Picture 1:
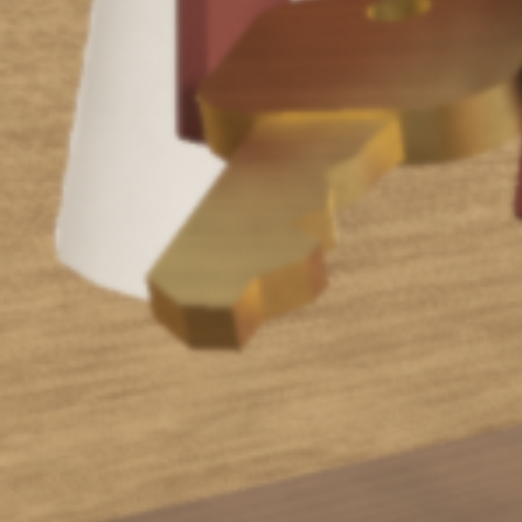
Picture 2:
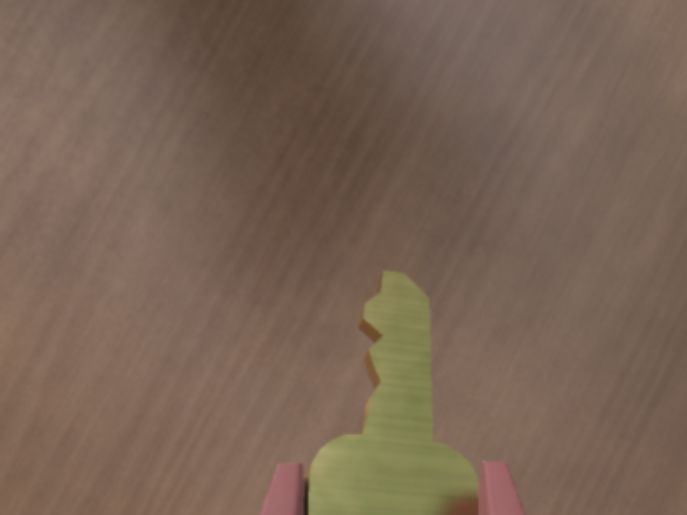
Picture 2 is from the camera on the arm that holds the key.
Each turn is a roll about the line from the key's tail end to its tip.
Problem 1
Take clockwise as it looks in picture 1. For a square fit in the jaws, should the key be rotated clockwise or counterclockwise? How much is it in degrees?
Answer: Clockwise, 15°

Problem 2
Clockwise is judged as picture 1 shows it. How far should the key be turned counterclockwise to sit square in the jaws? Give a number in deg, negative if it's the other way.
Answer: -15

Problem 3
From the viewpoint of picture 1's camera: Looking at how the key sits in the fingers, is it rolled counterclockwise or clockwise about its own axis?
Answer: Counterclockwise
